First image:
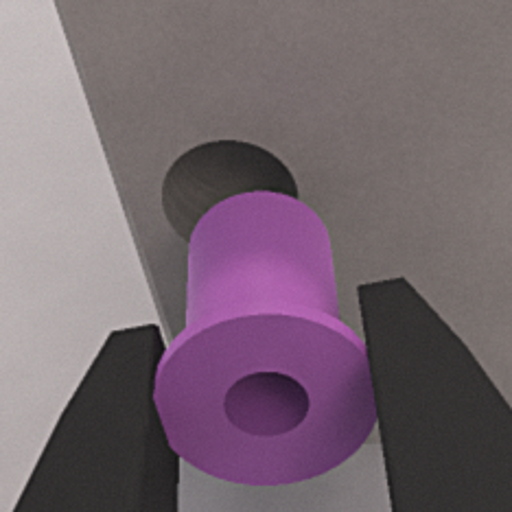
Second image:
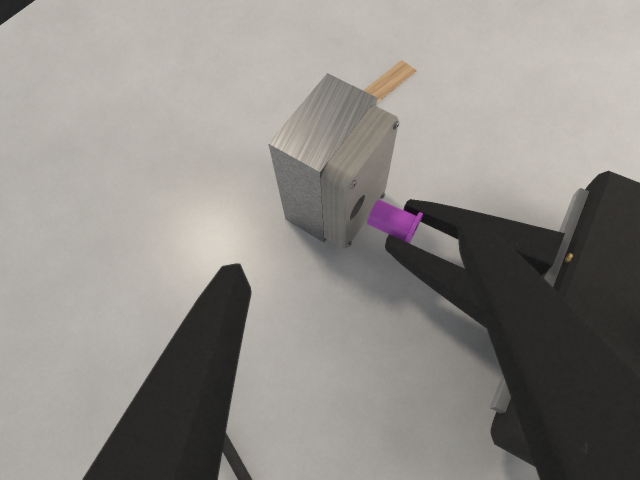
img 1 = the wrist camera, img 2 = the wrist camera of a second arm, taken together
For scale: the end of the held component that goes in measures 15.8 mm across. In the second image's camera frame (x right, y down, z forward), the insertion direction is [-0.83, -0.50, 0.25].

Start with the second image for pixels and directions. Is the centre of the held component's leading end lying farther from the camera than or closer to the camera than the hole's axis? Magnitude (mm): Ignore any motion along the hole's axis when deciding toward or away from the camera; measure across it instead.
Farther, 3.4 mm
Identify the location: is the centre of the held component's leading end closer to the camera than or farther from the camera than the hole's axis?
Farther
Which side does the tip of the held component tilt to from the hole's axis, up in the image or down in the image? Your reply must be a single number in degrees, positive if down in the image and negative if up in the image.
5
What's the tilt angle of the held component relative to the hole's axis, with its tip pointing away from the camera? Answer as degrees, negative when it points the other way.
-1
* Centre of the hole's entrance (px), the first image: (229, 200)
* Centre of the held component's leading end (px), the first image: (259, 252)
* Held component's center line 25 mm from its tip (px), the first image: (266, 398)
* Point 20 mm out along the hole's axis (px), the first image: (216, 305)
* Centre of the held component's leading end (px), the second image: (373, 211)
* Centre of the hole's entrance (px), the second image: (357, 207)
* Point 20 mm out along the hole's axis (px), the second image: (387, 224)
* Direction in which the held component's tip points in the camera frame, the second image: [-0.87, -0.43, 0.23]
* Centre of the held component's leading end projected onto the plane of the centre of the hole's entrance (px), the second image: (360, 204)
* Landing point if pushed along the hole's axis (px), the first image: (263, 210)
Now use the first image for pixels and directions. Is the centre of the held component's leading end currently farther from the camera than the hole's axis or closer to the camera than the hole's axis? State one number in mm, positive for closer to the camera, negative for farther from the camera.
-0.9
